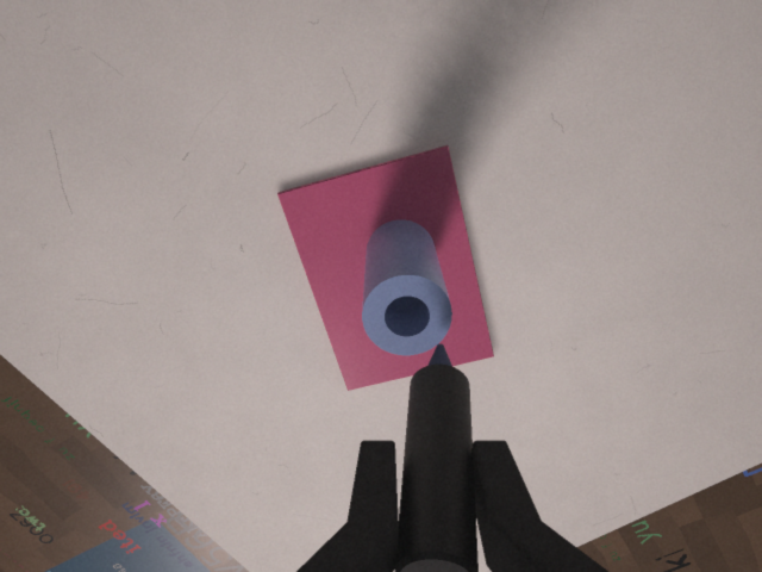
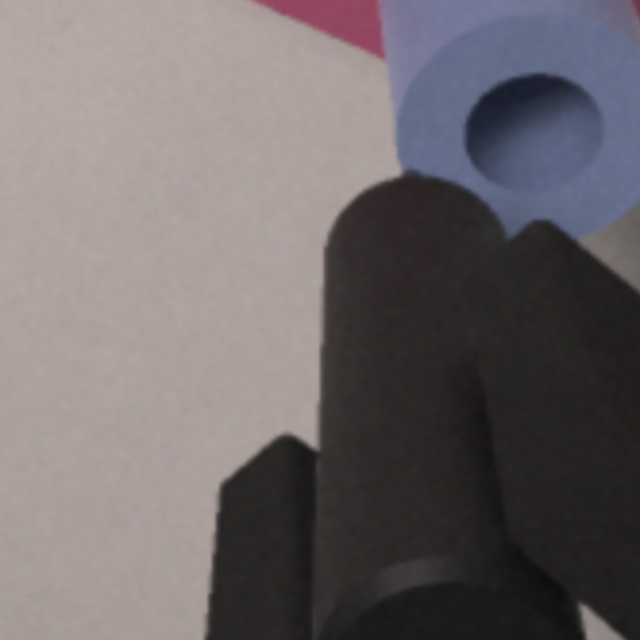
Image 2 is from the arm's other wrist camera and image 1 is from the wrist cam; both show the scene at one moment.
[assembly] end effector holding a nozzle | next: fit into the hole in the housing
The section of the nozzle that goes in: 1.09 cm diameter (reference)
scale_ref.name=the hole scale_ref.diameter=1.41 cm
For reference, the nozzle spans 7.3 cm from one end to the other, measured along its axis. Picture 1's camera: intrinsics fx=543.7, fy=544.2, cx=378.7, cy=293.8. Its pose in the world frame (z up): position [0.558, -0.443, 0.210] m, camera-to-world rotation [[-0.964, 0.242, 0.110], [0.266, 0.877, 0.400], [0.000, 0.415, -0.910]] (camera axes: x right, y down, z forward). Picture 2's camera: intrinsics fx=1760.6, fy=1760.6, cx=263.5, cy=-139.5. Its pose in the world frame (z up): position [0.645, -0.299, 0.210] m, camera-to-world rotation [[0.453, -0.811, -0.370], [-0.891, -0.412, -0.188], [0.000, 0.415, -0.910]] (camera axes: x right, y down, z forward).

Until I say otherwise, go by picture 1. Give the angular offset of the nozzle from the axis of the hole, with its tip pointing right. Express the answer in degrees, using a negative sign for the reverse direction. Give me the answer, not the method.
7

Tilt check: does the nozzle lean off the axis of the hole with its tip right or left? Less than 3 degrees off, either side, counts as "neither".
right

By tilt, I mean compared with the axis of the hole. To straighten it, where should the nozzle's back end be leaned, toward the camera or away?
It should be leaned toward the camera.

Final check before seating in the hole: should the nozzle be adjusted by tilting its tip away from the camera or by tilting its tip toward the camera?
It should be adjusted by tilting its tip 8° away from the camera.

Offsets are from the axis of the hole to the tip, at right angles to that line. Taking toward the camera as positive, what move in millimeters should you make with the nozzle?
9.4 mm

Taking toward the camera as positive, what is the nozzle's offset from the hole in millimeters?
-9.4 mm
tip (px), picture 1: (440, 346)
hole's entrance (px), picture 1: (407, 316)
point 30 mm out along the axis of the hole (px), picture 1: (412, 369)
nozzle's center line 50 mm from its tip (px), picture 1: (437, 483)
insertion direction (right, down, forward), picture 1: [0.00, -0.41, 0.91]
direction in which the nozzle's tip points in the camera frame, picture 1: [0.10, -0.55, 0.83]
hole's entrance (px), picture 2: (533, 133)
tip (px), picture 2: (410, 178)
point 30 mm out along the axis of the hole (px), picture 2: (582, 329)
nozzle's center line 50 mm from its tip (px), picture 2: (433, 469)
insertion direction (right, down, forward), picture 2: [0.00, -0.41, 0.91]
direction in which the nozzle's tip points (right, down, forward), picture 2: [0.05, -0.24, 0.97]
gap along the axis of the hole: 4.6 mm
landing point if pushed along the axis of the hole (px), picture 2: (407, 152)
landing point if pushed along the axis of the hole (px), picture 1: (438, 338)
